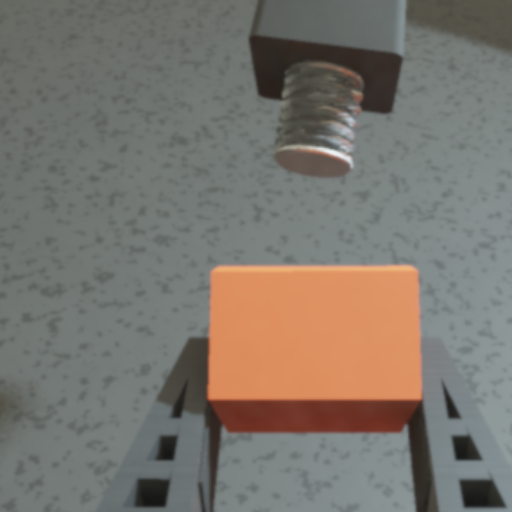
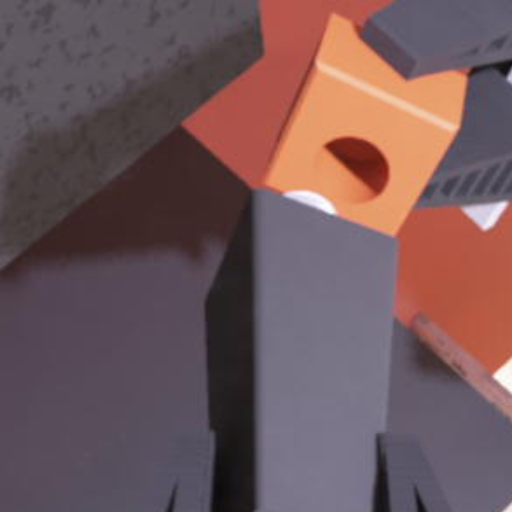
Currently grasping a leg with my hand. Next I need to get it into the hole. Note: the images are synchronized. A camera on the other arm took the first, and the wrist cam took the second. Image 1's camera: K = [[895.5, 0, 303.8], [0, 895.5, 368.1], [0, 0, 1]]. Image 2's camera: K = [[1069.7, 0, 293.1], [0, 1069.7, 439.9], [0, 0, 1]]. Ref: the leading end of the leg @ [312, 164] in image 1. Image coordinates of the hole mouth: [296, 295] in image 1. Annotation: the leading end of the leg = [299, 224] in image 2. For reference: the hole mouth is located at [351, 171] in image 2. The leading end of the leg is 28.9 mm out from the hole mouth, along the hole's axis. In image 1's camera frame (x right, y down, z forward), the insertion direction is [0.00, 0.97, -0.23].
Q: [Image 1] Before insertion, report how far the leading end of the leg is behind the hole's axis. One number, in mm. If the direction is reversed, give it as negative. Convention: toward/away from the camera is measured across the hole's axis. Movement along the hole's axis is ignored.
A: 7.8
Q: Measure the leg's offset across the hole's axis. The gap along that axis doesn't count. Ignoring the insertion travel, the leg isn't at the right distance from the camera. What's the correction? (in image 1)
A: Bring it closer to the camera.
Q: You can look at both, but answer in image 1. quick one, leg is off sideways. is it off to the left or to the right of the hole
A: to the right
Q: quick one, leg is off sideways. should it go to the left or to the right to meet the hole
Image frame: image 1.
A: to the left
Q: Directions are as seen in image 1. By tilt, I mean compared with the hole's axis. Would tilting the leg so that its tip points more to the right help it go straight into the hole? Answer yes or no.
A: yes
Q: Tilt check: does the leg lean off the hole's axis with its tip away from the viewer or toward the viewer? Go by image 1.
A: away
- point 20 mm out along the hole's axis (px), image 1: [296, 190]
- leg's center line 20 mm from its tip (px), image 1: [326, 66]
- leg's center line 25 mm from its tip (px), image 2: [298, 297]
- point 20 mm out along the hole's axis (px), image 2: [337, 224]
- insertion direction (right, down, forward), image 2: [0.18, -0.72, 0.67]
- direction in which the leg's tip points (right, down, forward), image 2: [0.01, -0.67, 0.74]
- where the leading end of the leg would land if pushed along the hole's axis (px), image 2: [323, 145]
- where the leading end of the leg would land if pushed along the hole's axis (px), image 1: [312, 308]
